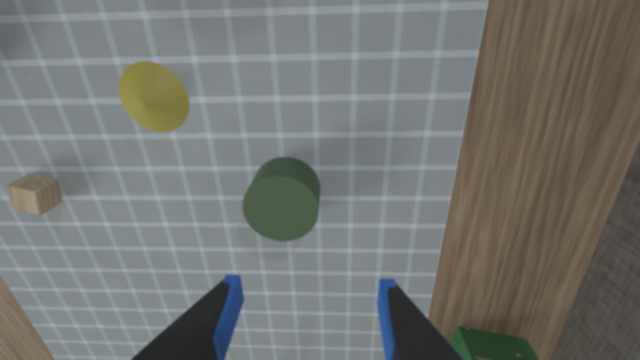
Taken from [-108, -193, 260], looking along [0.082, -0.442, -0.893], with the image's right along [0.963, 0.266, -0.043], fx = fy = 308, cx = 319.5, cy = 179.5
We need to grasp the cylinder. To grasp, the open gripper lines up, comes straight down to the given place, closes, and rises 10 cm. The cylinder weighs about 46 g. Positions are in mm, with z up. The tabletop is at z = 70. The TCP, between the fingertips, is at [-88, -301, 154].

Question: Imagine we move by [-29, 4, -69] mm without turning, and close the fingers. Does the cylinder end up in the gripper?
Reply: Yes
